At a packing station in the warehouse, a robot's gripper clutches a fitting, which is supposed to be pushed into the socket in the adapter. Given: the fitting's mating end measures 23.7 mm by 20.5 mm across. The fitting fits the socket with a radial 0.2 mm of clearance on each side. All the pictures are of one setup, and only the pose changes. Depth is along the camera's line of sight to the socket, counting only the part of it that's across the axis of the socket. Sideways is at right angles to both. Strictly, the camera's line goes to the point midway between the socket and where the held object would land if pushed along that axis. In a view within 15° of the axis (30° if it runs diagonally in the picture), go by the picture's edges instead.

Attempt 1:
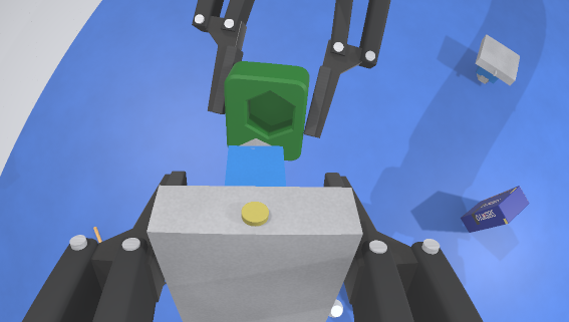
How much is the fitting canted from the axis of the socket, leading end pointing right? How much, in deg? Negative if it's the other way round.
-10
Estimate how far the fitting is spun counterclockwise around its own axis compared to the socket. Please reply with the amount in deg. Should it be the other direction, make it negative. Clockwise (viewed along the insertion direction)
0
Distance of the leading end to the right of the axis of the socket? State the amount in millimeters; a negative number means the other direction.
-0.4
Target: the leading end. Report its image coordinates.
[255, 161]
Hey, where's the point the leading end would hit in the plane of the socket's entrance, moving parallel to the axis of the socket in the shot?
[267, 119]
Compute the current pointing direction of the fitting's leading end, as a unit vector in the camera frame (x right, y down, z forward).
[0.00, -0.71, 0.70]

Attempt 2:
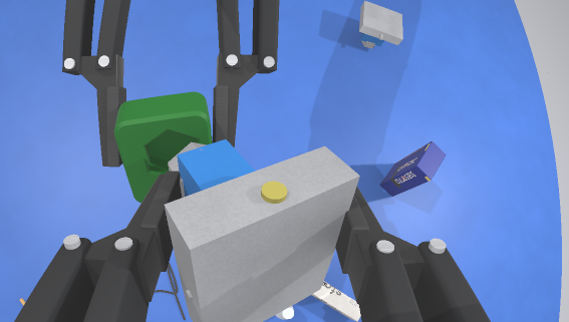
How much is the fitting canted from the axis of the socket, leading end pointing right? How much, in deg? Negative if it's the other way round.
-20
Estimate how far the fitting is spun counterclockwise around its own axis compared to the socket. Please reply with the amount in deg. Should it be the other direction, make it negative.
-3
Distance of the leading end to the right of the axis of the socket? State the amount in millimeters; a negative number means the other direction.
+7.8
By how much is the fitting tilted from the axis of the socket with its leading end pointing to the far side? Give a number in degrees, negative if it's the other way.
+2
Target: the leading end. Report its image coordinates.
[193, 165]
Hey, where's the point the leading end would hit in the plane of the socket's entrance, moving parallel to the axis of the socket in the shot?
[192, 157]
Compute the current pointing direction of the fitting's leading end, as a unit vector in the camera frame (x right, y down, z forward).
[-0.52, -0.60, 0.60]

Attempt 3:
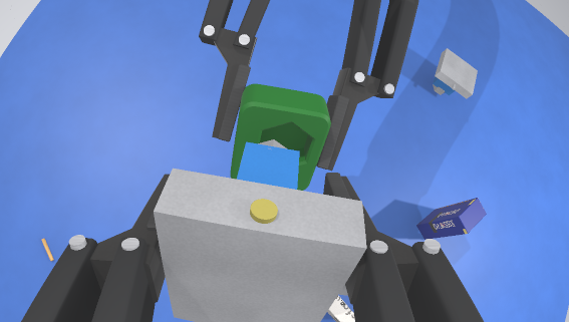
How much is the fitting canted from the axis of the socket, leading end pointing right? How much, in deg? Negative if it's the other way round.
+6
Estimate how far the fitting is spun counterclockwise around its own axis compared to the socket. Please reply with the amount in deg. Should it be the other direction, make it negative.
+3
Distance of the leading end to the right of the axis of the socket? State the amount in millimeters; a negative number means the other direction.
-6.1
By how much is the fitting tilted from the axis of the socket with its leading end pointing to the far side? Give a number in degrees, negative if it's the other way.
+1
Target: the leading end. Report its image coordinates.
[269, 162]
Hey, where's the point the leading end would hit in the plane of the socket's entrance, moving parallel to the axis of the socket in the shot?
[269, 144]
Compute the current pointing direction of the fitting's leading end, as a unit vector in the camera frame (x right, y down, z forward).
[0.13, -0.69, 0.71]

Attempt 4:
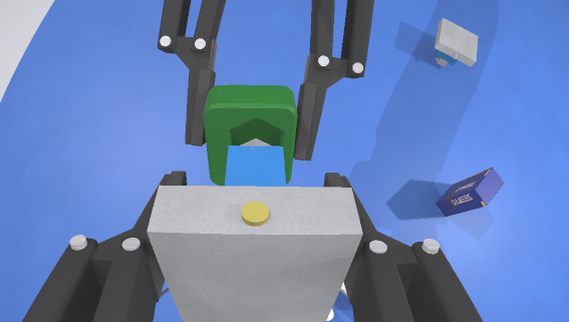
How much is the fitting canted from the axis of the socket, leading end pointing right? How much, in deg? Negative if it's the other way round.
0
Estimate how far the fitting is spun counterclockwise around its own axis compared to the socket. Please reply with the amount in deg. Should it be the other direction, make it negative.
0
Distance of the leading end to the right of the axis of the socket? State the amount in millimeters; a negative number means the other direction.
0.0
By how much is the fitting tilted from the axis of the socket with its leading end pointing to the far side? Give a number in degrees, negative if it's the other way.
0
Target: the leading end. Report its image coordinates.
[255, 161]
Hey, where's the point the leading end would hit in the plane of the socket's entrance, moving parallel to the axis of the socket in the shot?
[255, 144]
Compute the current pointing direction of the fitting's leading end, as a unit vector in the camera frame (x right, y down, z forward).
[0.00, -0.71, 0.70]

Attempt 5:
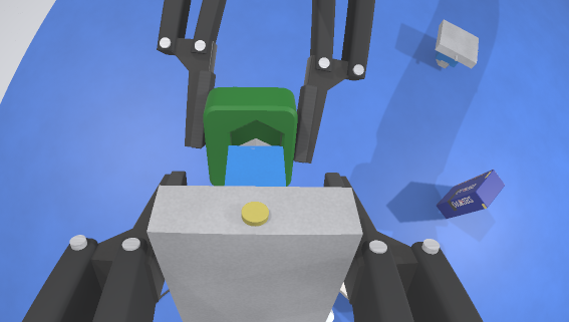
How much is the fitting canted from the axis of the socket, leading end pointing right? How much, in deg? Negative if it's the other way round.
0
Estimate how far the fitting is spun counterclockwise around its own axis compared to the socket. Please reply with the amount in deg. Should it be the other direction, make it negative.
0
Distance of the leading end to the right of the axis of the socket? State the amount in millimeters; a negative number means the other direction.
0.0
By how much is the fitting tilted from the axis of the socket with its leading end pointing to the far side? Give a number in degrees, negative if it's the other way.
0
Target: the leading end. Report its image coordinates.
[255, 161]
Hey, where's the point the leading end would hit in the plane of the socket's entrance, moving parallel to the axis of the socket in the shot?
[255, 146]
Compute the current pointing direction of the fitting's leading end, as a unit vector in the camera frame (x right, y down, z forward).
[0.00, -0.71, 0.70]

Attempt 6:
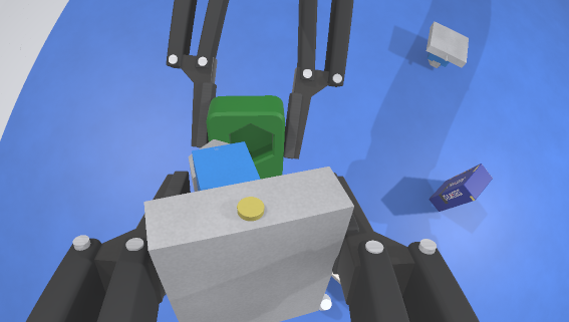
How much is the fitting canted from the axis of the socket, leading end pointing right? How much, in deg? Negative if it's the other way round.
-16
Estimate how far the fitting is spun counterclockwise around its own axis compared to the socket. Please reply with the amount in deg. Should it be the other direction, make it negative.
-1
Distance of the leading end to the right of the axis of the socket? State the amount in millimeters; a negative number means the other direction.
-14.5
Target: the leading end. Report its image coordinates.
[215, 162]
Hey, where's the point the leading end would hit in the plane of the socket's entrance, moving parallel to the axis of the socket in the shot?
[222, 117]
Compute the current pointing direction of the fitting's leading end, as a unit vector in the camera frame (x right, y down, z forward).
[-0.27, -0.68, 0.68]

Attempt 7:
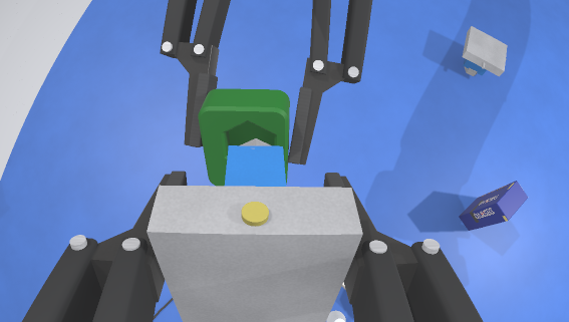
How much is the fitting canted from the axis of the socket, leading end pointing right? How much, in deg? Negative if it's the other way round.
-6
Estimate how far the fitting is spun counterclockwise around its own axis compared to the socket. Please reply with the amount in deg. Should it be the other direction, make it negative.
-3
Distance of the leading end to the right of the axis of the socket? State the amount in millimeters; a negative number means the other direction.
+3.6
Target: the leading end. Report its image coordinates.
[255, 161]
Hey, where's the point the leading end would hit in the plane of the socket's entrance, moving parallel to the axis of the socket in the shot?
[258, 142]
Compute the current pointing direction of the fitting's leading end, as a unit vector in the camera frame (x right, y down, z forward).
[0.00, -0.71, 0.70]

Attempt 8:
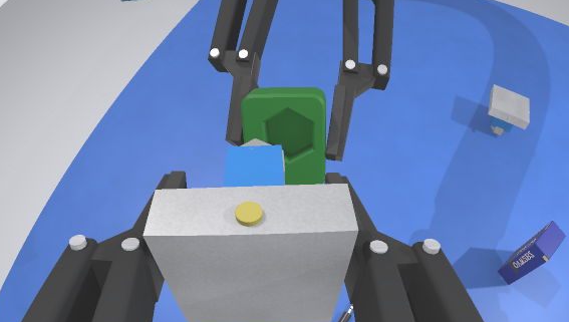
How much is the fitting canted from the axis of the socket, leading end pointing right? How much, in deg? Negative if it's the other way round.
-16
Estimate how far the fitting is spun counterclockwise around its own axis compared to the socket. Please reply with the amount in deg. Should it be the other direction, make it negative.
-3
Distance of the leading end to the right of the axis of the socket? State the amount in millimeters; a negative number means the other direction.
-7.7
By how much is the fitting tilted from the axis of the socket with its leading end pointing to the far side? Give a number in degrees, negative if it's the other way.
-13
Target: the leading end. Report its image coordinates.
[256, 161]
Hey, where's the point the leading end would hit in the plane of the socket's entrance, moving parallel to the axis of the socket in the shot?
[266, 141]
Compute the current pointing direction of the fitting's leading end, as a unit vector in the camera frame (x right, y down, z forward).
[0.00, -0.71, 0.70]
